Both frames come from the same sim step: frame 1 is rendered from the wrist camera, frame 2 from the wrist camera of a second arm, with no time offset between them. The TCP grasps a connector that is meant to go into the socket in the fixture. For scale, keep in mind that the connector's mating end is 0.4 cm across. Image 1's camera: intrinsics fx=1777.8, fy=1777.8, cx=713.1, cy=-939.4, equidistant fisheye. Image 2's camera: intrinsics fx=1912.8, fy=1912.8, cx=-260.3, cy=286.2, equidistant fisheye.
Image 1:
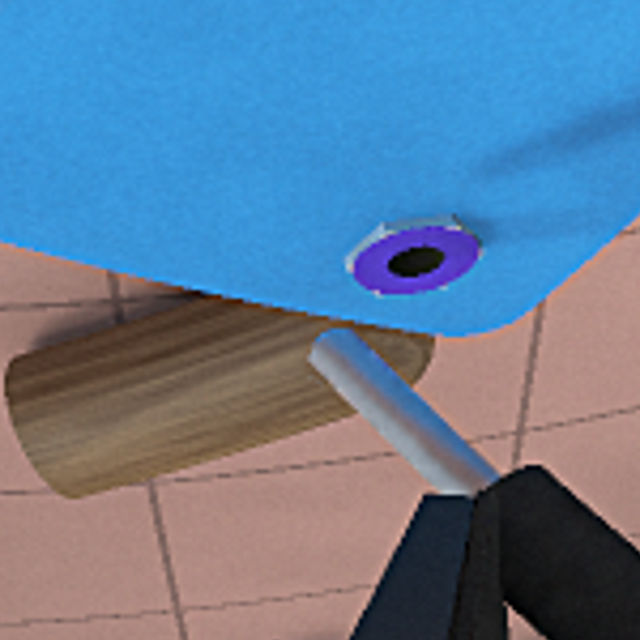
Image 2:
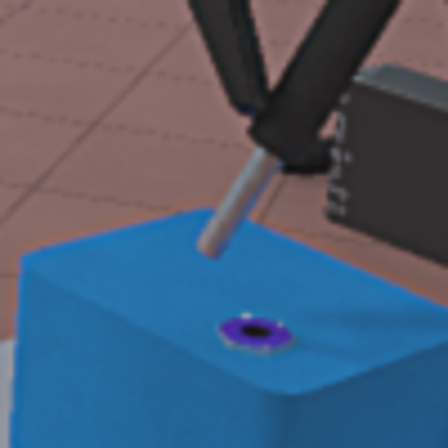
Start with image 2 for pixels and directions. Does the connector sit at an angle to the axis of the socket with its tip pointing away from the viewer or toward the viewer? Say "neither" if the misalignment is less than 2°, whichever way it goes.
neither
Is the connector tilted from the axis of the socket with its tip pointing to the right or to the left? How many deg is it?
25° left
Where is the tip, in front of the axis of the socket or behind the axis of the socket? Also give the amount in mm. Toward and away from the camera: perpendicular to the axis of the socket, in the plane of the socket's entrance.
5.4 mm behind
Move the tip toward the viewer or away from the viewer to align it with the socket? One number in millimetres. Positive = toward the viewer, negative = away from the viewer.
+5.4
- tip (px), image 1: (327, 341)
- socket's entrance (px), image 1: (416, 261)
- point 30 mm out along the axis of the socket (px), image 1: (531, 598)
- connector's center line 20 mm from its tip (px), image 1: (517, 527)
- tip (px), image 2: (206, 253)
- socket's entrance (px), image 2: (256, 332)
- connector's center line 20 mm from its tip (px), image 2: (281, 134)
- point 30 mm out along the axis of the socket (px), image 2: (278, 121)
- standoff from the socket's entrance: 8.4 mm
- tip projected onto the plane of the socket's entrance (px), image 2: (200, 310)
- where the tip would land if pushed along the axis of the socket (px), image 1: (302, 249)
